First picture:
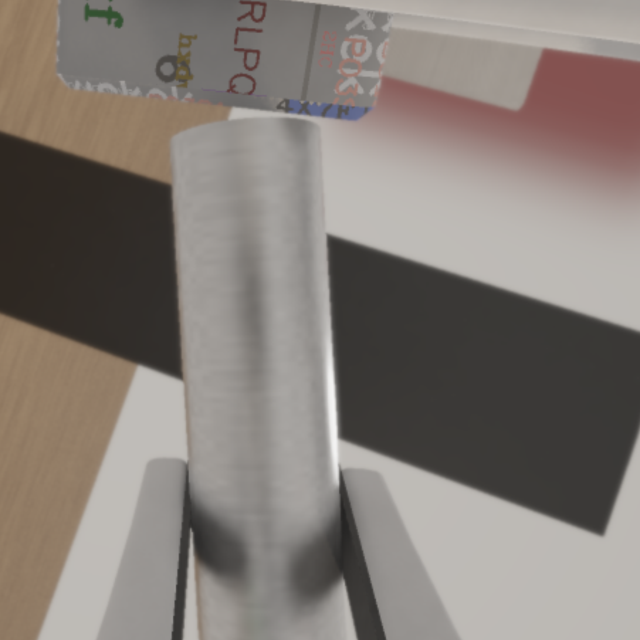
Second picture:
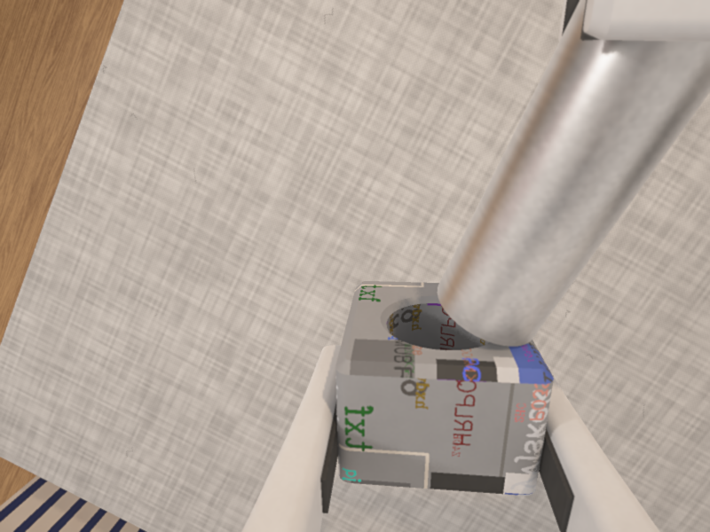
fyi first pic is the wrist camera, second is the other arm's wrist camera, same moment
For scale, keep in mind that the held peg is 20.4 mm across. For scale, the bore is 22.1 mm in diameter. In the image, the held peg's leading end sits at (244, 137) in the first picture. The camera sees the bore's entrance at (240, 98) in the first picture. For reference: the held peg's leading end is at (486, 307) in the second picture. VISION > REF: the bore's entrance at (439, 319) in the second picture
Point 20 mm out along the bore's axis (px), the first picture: (224, 231)
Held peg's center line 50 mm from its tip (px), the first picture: (263, 500)
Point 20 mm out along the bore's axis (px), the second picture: (445, 226)
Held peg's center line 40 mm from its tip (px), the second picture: (605, 108)
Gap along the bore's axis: 4.4 mm
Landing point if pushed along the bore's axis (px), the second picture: (484, 327)
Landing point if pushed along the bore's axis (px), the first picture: (248, 104)
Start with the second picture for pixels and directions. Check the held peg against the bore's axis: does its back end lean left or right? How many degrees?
Right, 20 degrees
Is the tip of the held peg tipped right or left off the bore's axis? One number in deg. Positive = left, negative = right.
20
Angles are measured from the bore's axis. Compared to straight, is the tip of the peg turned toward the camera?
No
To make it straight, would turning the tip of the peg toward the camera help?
Yes
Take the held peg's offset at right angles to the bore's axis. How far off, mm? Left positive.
-8.9 mm
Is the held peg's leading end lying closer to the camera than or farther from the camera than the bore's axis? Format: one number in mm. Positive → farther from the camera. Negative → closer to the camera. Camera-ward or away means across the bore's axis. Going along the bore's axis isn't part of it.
-1.2
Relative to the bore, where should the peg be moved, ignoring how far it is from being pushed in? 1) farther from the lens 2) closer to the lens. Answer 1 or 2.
1
